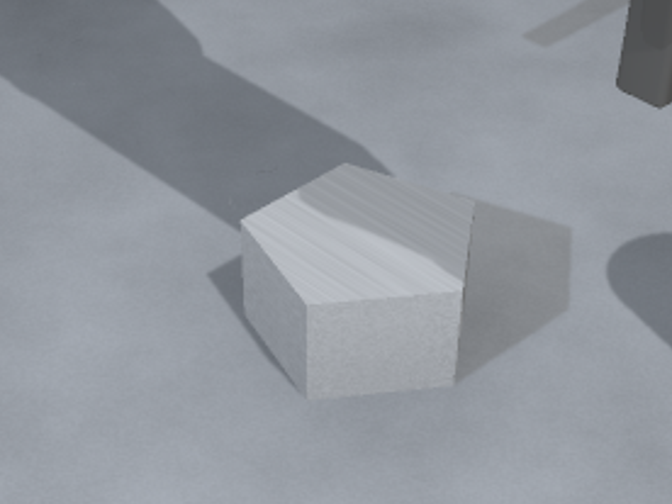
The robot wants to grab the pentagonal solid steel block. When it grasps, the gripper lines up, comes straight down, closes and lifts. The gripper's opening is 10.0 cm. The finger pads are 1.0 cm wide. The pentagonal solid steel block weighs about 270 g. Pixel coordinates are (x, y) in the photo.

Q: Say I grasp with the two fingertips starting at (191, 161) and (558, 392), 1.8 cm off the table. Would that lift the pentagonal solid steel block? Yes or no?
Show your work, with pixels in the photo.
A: Way in: clear.
The fingers overlap it by 0.6 cm from their tips.
Width at the pads: 4.4 cm
Once gripped, the pads press on it head-on.
Weight: about 270 g
Center of mass: (364, 281), 0.3 cm horizontally from the middle of where it's gripped
The pads can hold that.
Answer: Yes
